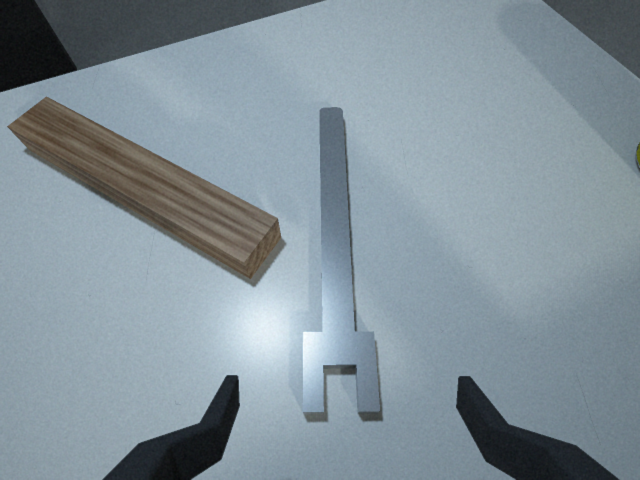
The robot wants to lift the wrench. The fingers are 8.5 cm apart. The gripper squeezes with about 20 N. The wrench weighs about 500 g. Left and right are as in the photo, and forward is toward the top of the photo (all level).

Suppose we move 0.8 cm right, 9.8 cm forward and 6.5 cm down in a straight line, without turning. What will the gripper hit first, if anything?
Nothing
